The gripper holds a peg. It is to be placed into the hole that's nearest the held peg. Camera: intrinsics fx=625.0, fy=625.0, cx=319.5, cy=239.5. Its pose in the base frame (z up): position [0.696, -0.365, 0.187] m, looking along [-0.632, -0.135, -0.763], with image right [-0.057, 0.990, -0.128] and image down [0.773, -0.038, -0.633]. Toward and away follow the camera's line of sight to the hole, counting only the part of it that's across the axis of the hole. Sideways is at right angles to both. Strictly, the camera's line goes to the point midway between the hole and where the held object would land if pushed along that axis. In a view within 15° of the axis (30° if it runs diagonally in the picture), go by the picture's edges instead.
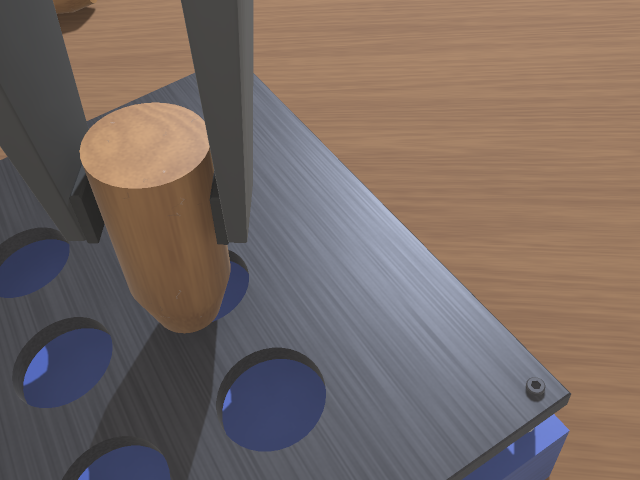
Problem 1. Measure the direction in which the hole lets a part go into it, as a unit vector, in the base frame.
[0.00, 0.00, -1.00]

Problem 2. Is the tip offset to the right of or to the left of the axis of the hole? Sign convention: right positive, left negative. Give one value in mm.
-5.7

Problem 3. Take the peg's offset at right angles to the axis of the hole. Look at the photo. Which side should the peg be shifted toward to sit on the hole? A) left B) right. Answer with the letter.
B

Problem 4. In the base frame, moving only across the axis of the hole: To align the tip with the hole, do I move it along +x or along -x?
-x

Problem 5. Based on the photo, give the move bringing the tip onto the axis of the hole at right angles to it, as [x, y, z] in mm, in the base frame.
[-9.6, 0.9, 0.0]

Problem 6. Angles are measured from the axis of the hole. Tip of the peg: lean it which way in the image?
Right

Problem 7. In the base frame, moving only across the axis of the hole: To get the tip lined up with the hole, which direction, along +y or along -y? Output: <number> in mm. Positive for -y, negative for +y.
-0.9

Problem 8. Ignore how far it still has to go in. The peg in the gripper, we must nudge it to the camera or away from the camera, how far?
Away from the camera, 7.7 mm.

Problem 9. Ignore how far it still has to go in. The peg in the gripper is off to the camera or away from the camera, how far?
To the camera, 7.7 mm.
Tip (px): (188, 305)
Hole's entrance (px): (202, 284)
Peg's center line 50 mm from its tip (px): (152, 165)
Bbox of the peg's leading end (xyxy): [155, 280, 220, 333]
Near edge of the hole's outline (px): (219, 318)
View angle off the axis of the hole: 39.8°
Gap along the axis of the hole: 3.9 mm
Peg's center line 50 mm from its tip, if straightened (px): (116, 167)
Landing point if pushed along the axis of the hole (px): (192, 313)
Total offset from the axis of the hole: 9.6 mm
